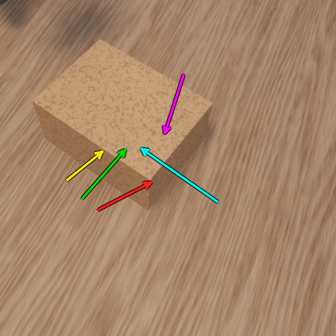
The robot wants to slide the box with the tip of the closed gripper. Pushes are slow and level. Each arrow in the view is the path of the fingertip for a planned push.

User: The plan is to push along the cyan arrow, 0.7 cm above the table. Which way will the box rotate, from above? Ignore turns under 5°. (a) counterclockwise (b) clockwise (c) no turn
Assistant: c
